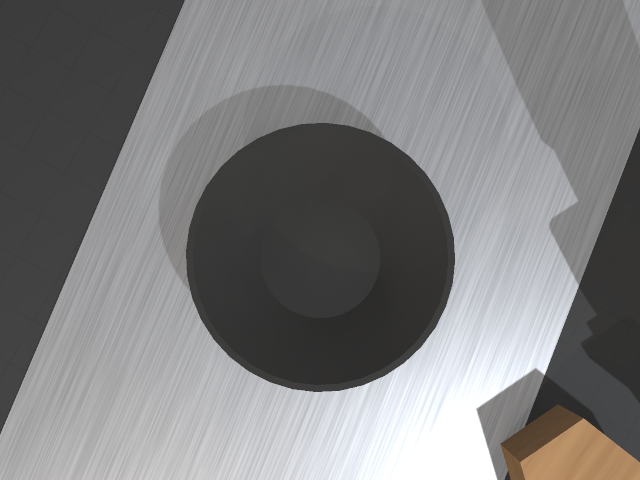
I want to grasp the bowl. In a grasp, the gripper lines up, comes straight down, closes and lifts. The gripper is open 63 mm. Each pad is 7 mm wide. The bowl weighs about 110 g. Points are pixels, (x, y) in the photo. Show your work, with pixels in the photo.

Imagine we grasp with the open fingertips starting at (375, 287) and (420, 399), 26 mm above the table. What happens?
Way in: clear.
The fingers overlap it by 18 mm from their tips.
Width at the pads: 19 mm
Once gripped, the pads press on it about 25° from head-on.
Weight: about 110 g
Center of mass: (320, 257), 59 mm horizontally from the middle of where it's gripped
That's more twist than the pads can resist.
Answer: It swings in the fingers, since they grip too far from its center of mass.
